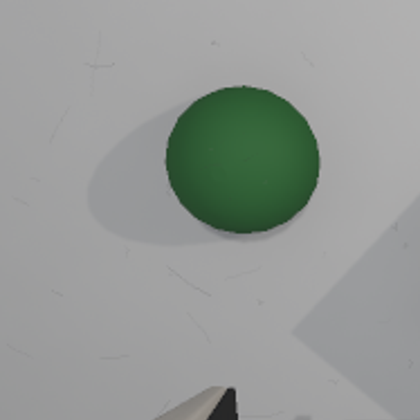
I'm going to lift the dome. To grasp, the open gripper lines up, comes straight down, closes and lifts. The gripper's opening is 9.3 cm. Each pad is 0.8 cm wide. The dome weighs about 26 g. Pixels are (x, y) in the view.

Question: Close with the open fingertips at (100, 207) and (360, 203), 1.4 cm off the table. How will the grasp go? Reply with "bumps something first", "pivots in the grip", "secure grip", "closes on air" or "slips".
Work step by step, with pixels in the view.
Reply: Way in: clear.
The fingers overlap it by 1.1 cm from their tips.
They meet a corner or a slope.
That's too steep for friction to hold.
Answer: slips
